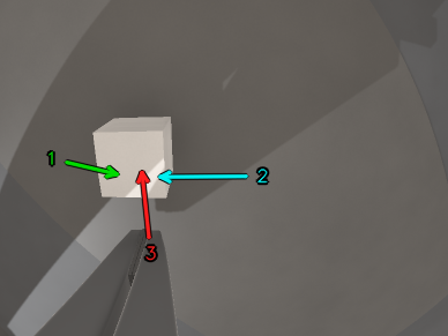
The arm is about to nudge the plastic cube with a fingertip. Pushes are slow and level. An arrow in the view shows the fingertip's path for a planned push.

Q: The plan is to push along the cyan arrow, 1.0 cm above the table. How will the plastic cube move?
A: It slides, and turns clockwise by about 35° (seen from above).

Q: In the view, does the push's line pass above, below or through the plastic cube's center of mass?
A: Below it

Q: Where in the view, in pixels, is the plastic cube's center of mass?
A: (137, 154)

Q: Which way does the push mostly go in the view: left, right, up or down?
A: left
